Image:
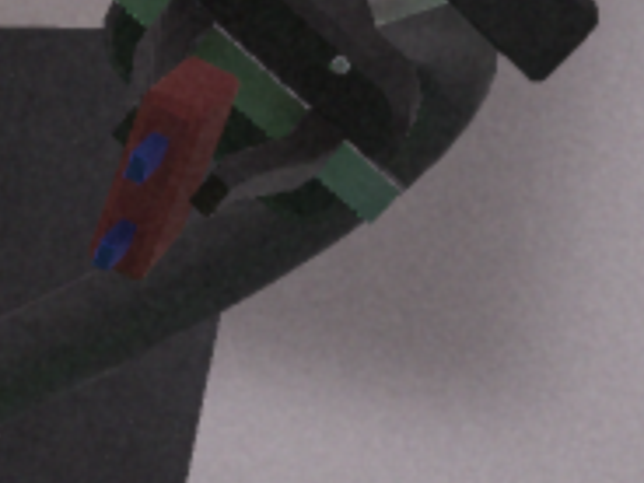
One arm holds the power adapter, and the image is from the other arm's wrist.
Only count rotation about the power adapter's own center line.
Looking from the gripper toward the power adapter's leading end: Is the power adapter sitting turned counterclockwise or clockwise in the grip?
clockwise

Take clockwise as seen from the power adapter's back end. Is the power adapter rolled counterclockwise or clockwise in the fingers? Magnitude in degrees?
clockwise, 17 degrees
